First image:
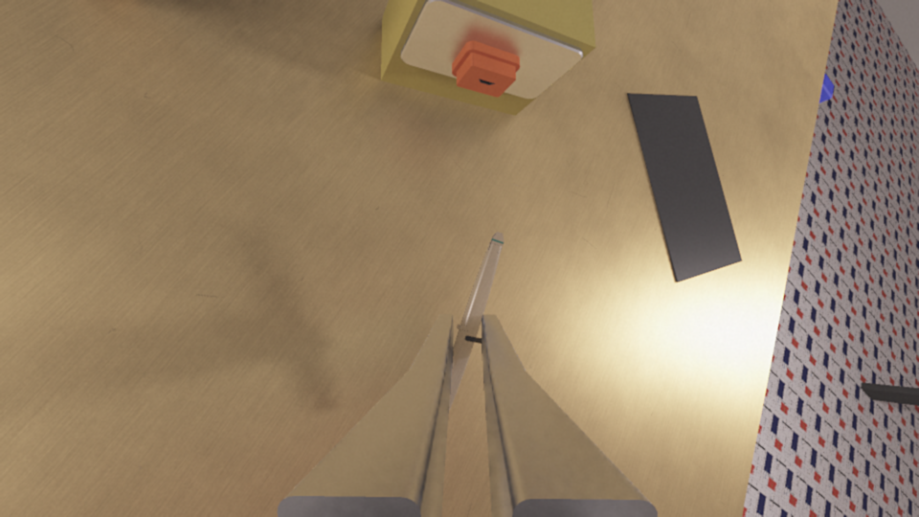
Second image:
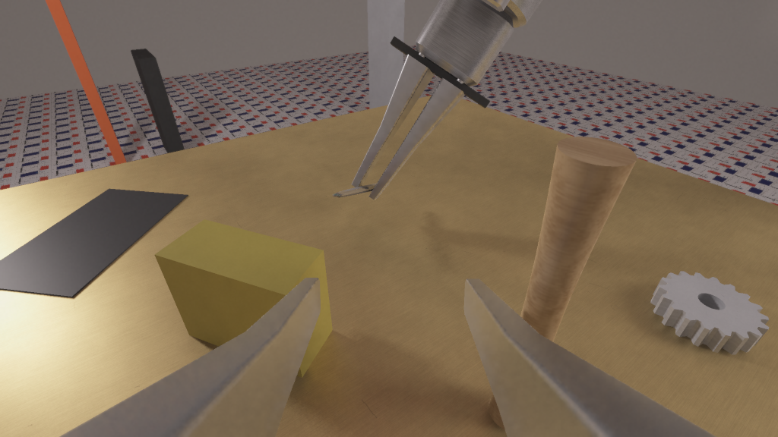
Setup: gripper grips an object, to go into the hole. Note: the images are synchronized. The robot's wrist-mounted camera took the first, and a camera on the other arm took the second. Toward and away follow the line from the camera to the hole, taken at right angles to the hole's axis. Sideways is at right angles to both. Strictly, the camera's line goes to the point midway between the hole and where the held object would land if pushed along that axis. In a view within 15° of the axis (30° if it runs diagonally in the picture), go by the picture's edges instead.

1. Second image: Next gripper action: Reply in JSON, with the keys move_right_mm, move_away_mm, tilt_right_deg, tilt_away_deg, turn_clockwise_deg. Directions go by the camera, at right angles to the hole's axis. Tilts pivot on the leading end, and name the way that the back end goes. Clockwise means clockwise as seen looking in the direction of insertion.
{"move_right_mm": 4.4, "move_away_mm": 3.2, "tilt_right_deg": -21, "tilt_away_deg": -6, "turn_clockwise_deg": -3}
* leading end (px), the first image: (499, 232)
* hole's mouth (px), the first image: (486, 82)
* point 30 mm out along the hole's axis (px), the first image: (487, 145)
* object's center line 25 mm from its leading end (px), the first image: (480, 291)
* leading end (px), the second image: (333, 196)
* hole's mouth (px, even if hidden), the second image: (283, 256)
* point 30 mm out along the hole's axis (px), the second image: (308, 230)
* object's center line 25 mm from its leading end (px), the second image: (353, 191)
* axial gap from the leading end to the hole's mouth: 69 mm
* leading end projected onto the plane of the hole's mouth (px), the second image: (280, 249)
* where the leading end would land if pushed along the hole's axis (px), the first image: (494, 76)
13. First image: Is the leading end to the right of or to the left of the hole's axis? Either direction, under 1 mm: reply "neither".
right
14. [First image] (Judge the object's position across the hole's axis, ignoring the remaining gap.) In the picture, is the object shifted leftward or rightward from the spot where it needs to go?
It's shifted rightward.
